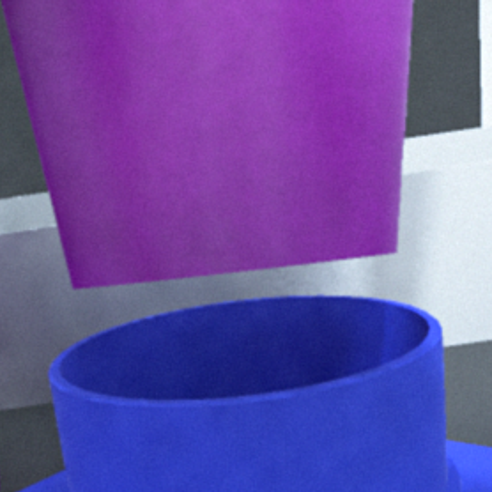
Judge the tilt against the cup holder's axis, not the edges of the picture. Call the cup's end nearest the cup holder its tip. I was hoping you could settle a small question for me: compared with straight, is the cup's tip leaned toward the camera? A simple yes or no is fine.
Yes
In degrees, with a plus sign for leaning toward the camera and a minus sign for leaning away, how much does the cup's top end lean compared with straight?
-10°
